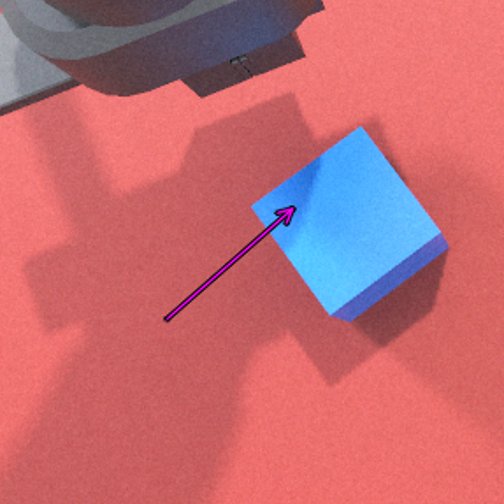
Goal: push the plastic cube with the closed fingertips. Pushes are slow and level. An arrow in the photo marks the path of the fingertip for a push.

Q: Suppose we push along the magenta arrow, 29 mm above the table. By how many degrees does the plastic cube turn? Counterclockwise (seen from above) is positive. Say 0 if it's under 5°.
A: -30
